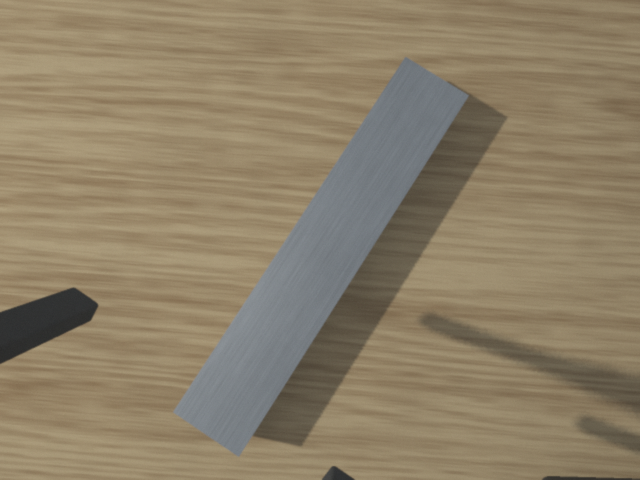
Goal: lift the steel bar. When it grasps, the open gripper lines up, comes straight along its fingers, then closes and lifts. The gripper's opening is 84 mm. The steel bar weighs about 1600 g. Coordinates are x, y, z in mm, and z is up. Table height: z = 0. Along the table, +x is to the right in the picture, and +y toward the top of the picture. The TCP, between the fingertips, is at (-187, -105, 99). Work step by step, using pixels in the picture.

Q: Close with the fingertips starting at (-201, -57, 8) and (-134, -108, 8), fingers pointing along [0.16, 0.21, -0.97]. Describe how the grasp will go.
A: Open fingertips: (236, 248) and (356, 339)
Their height above the table: 8 mm
Way in: clear.
The fingers overlap it by 17 mm from their tips.
Width at the pads: 40 mm
Once gripped, the pads press on it head-on.
Weight: about 1600 g
Center of mass: (325, 250)
That's more twist than the pads can resist.
Answer: It swings in the fingers, since they grip too far from its center of mass.
